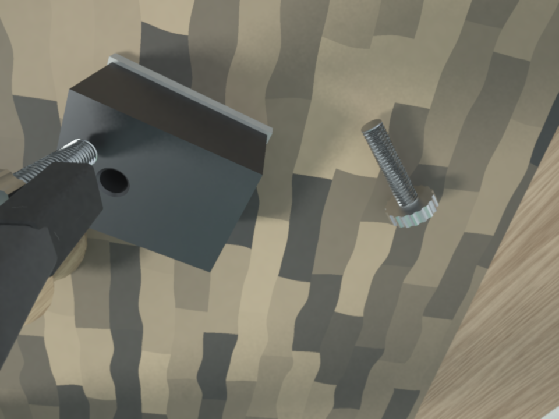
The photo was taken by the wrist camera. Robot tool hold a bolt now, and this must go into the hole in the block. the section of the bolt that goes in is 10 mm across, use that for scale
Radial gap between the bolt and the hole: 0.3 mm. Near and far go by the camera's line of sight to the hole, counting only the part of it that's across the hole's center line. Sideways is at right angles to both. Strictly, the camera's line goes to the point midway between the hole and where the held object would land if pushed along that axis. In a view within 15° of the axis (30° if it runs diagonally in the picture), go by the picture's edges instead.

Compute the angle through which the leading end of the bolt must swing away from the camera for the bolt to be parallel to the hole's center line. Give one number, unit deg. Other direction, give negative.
-2
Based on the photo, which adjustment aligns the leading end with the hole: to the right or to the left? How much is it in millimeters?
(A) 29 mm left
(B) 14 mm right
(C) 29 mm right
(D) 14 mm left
B
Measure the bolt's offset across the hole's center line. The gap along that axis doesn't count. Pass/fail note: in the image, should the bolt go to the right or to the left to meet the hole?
To the right
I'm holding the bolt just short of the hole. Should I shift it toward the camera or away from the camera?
I should shift it away from the camera.
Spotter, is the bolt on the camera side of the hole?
Yes
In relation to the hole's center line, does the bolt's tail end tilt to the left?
Yes
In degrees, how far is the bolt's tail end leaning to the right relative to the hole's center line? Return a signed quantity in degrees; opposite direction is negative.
-7
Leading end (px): [84, 152]
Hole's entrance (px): [112, 182]
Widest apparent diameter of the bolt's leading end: 30 px
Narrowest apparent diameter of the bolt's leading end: 23 px
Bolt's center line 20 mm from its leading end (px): [50, 173]
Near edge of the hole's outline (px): [120, 174]
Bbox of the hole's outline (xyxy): [98, 170, 126, 194]
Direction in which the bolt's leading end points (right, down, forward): [0.07, -0.44, 0.89]
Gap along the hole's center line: 5 mm
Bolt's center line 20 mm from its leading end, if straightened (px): [56, 180]
